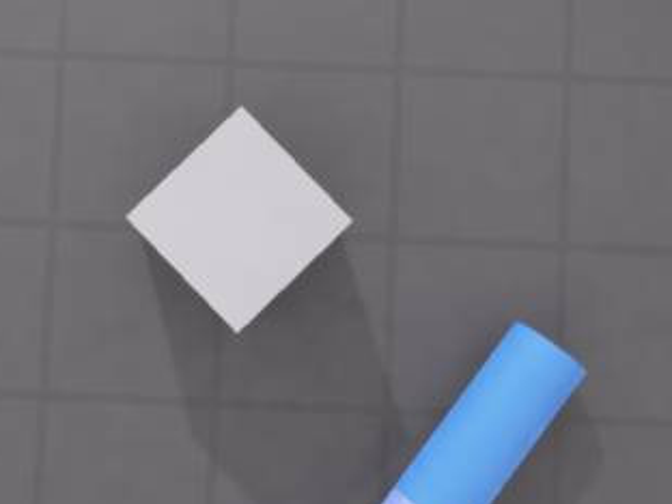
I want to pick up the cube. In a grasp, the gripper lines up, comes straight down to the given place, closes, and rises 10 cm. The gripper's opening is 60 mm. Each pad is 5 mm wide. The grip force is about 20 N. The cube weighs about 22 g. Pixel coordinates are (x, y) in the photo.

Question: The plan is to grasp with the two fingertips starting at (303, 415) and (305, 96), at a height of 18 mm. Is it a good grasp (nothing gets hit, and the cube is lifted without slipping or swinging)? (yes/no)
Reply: no
